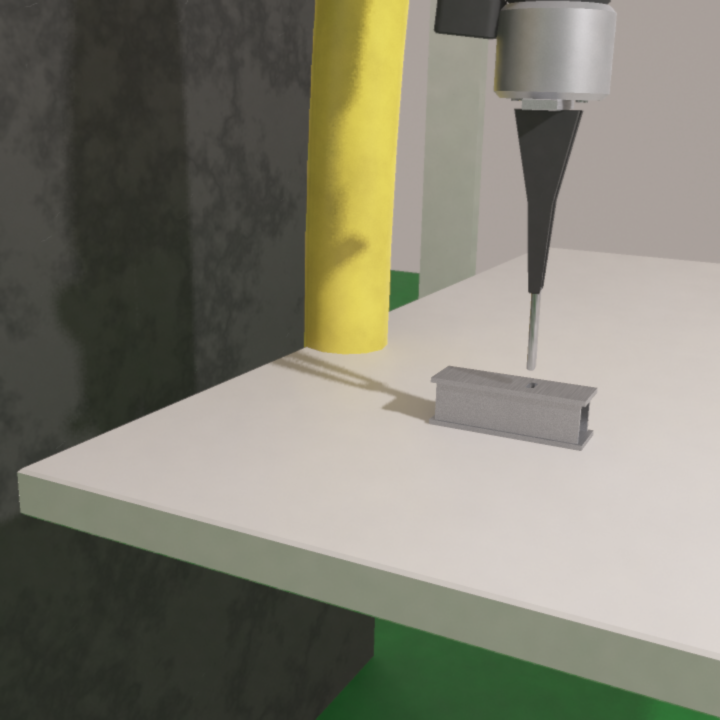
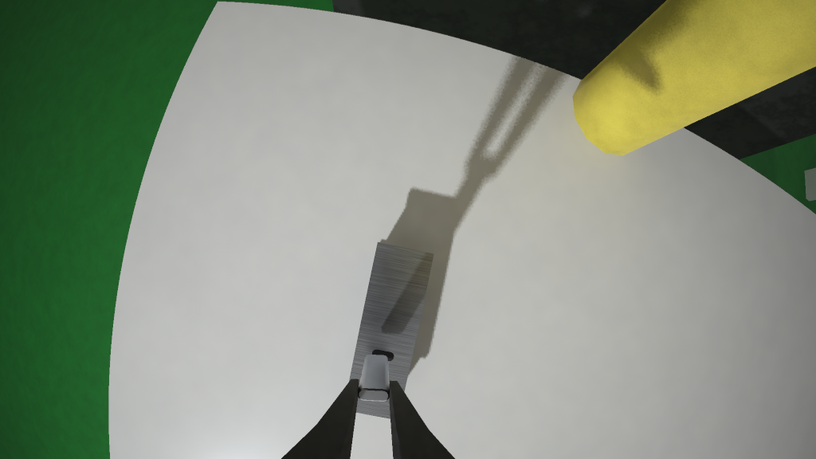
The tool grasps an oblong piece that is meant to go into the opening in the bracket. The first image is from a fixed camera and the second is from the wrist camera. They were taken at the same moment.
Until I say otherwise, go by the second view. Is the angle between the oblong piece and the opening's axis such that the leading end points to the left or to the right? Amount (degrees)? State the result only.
right, 1°

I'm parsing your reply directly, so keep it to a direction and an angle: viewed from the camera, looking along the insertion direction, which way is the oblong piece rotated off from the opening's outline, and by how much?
counterclockwise 9°

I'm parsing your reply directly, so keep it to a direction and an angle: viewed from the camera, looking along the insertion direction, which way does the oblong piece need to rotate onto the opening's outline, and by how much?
clockwise 9°

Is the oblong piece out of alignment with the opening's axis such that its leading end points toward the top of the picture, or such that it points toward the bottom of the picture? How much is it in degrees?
0°

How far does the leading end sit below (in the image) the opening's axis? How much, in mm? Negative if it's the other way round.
-0.9

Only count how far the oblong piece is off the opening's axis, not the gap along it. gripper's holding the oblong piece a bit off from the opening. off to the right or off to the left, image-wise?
to the left

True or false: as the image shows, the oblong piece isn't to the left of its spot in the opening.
False

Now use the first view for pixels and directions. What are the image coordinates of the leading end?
(531, 368)

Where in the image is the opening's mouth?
(531, 385)

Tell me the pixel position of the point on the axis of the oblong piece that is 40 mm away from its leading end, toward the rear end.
(535, 309)

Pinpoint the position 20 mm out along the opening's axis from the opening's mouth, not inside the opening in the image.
(533, 356)

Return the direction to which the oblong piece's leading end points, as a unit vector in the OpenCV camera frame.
[-0.01, 0.96, 0.28]

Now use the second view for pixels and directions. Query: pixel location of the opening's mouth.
(383, 355)

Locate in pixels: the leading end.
(376, 359)

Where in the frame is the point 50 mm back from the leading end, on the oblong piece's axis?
(374, 387)

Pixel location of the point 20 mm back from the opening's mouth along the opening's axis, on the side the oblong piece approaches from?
(383, 363)

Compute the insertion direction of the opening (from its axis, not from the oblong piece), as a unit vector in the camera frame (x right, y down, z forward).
[-0.07, 0.10, 0.99]

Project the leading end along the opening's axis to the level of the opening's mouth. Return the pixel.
(376, 353)

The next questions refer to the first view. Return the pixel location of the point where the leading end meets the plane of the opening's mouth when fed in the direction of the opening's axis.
(529, 386)
